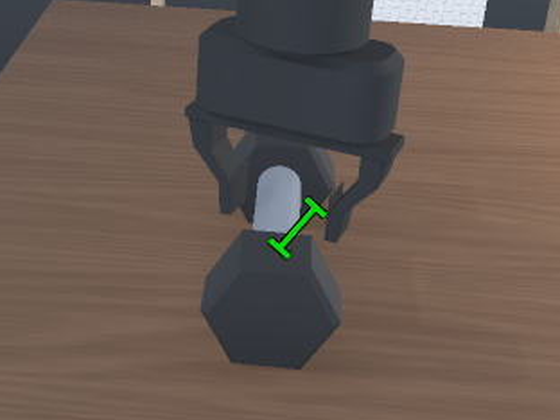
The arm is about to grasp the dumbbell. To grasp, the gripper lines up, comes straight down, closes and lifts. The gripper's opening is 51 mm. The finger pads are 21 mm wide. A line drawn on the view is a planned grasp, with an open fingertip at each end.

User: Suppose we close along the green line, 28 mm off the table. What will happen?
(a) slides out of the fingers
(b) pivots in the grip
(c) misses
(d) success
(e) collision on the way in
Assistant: e
